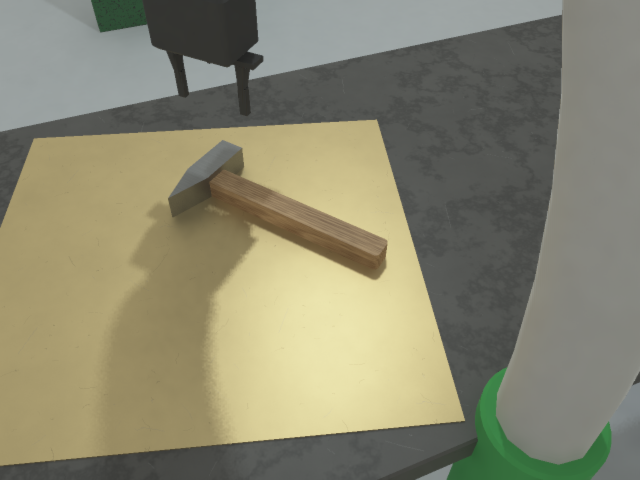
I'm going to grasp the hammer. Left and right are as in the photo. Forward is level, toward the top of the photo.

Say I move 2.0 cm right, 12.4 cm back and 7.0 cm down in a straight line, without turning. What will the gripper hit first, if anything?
Nothing
